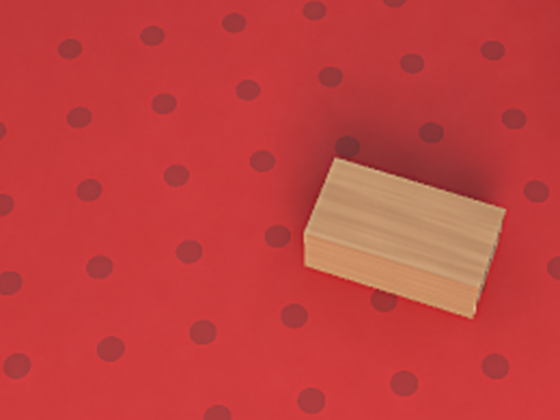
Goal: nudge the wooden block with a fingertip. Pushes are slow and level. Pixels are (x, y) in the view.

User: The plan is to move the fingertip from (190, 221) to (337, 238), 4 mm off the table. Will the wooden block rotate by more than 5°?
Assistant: No
